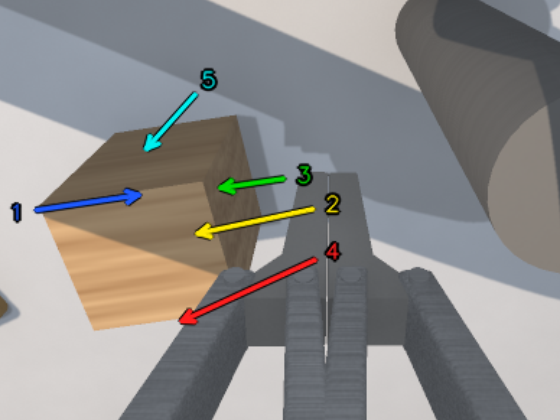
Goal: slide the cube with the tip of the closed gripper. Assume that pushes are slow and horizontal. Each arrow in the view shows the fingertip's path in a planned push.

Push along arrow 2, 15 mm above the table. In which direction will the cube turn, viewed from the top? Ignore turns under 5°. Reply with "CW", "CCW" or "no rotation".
CW
